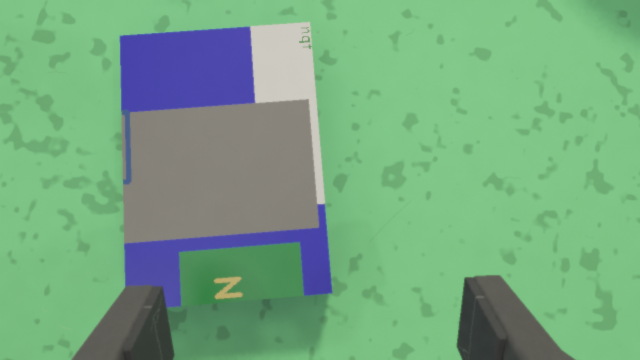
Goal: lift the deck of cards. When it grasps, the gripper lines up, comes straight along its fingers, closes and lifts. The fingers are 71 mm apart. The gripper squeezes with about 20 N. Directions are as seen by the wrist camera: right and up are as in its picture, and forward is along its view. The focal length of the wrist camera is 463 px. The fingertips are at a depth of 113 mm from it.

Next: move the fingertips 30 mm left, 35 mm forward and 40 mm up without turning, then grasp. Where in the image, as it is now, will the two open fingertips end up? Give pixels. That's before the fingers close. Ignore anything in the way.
(110, 162) and (332, 157)

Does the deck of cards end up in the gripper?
Yes

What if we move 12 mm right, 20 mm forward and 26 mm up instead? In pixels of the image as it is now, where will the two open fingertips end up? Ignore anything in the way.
(234, 209) and (481, 203)

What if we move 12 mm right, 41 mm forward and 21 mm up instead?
(244, 221) and (457, 215)
